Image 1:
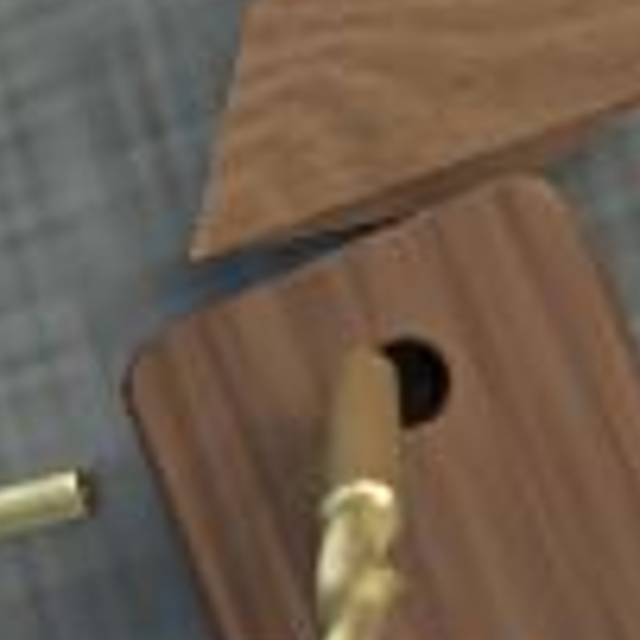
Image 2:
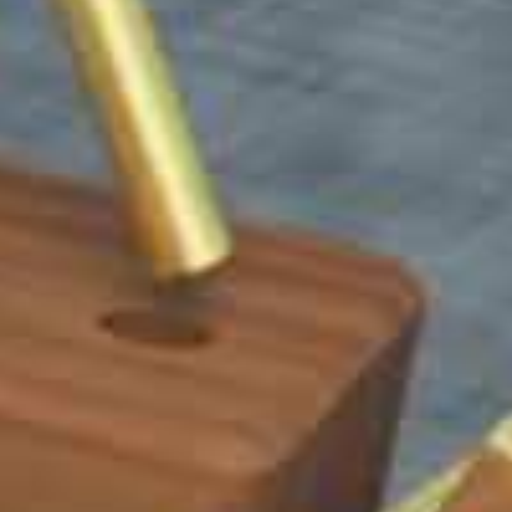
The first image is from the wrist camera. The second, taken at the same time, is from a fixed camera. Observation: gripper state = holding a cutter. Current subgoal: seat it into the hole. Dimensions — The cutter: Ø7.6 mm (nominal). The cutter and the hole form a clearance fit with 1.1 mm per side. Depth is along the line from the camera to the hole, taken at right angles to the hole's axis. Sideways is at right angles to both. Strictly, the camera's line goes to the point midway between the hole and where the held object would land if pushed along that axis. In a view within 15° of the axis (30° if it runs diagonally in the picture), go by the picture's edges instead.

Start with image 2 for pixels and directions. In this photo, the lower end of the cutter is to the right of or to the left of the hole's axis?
Right

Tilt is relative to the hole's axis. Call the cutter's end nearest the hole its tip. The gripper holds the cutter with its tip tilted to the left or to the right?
The tip is tilted to the right.

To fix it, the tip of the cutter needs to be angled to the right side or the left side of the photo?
It needs to be angled to the left side.

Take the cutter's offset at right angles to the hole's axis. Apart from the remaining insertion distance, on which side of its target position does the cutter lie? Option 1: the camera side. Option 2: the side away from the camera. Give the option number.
2

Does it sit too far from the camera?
Yes.

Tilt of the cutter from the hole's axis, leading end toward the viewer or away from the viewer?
Toward

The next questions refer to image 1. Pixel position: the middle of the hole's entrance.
(404, 383)

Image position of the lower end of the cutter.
(362, 380)

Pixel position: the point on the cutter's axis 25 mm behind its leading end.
(361, 481)

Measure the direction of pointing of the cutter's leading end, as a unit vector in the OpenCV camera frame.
[0.01, -0.46, 0.89]

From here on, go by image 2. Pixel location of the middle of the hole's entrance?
(156, 324)

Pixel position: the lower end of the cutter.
(194, 268)

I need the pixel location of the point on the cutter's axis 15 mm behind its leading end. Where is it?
(138, 116)

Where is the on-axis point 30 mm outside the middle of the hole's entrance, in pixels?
(214, 12)

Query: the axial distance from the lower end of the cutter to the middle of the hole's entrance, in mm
4.8 mm

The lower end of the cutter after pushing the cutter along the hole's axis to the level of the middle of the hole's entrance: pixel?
(185, 316)

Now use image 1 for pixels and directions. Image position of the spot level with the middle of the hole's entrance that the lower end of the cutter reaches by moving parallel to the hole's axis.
(372, 382)
